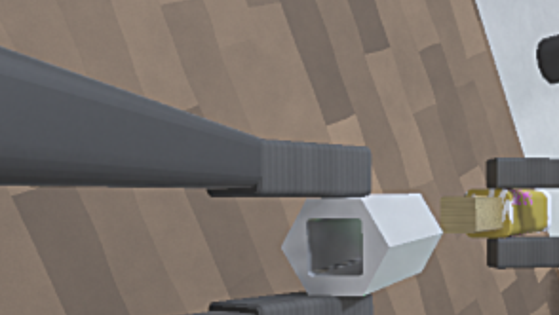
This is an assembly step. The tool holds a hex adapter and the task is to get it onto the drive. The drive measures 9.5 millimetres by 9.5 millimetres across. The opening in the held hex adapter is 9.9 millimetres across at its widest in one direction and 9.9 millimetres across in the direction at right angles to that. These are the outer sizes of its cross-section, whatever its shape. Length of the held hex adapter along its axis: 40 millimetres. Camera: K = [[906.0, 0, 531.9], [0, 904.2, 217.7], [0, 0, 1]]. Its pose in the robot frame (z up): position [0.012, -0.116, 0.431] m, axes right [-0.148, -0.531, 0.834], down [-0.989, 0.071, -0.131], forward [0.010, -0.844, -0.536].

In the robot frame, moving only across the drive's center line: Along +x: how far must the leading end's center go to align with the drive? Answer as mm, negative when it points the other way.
+3

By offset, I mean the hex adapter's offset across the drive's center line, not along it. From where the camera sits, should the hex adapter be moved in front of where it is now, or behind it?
in front

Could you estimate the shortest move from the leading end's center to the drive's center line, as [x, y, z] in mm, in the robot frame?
[3.0, -0.8, 2.0]

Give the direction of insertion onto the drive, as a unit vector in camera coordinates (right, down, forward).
[0.18, -0.02, 0.98]

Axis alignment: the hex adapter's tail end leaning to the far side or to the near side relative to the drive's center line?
Near side

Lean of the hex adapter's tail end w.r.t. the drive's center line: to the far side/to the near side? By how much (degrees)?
3 degrees to the near side

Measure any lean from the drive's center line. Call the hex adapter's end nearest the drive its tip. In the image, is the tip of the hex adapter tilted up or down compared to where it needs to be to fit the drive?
up

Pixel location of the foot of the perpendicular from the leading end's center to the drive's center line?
[406, 217]

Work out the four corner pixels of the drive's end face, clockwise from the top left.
[440, 196], [475, 196], [476, 233], [440, 233]

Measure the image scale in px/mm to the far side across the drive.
3.7

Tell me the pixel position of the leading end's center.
[399, 232]

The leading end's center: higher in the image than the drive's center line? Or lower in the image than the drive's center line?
Lower

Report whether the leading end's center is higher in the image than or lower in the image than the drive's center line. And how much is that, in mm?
3 mm lower

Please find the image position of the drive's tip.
[458, 214]

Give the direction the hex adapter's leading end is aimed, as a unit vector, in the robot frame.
[0.04, -0.91, -0.42]

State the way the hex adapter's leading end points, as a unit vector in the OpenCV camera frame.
[0.13, -0.04, 0.99]

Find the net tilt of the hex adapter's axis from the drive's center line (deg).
3
